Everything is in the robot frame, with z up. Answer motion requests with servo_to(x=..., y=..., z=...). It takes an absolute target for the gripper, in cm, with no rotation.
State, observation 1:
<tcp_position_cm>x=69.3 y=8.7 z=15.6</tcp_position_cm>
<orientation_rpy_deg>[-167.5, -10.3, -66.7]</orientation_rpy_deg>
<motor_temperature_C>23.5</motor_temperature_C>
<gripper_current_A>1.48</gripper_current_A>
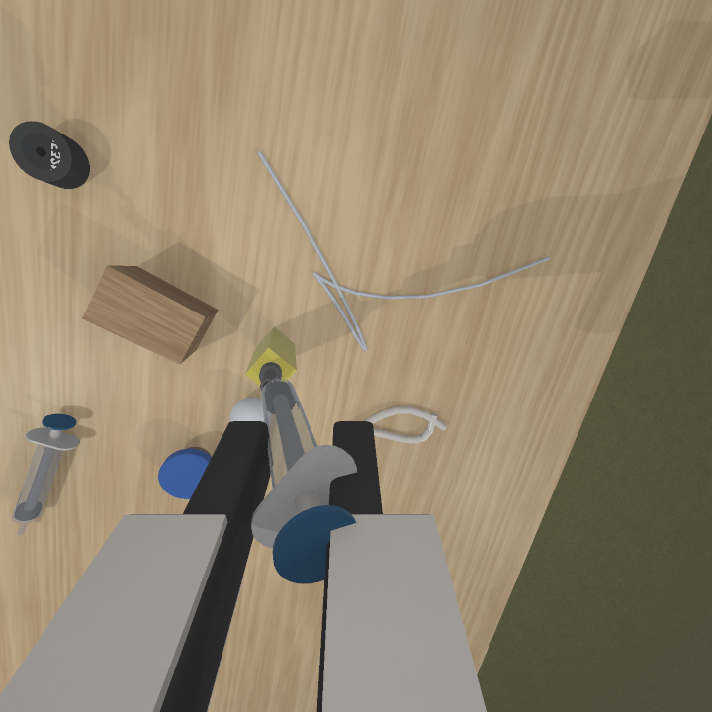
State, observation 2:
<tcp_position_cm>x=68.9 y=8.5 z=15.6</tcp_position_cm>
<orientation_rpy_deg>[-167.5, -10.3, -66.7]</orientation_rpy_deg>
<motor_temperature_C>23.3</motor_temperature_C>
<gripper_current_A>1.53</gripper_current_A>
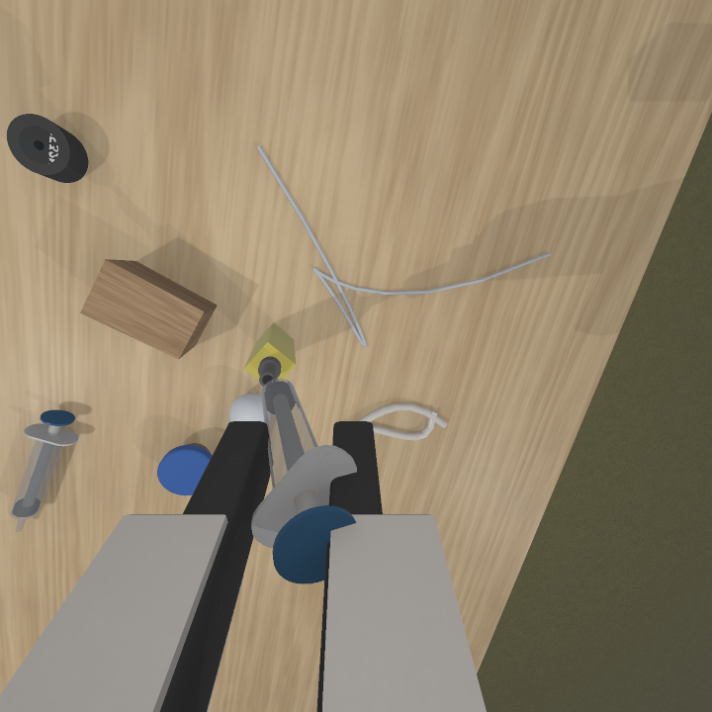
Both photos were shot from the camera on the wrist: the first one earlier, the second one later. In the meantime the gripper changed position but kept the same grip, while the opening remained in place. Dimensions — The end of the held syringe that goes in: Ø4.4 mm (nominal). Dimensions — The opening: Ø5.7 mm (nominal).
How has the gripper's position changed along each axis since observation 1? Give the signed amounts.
x=-0.4 y=-0.2 z=0.0
